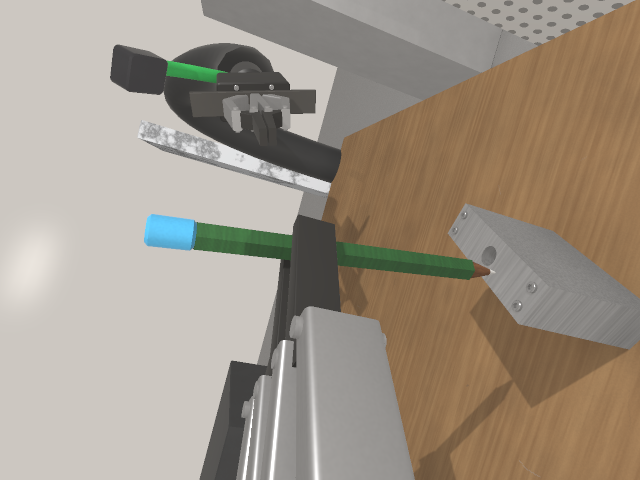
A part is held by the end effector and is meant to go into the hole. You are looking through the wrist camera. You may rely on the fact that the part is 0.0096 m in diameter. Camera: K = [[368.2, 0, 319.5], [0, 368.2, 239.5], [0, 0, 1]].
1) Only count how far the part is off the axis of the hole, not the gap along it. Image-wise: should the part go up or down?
Up
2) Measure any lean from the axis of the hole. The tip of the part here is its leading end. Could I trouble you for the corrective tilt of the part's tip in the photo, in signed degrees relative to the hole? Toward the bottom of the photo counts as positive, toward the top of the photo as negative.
+5.7°
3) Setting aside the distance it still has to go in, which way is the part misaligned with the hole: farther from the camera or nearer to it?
Nearer
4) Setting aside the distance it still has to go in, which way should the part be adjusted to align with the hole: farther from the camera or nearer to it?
Farther
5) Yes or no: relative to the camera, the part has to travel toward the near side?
No
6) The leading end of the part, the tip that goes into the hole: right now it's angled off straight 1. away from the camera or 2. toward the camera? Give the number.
1
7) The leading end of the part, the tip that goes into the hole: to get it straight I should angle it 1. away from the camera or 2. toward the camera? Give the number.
2
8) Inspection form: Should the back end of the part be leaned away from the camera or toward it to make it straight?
The back end should be leaned 8.3° away from the camera.
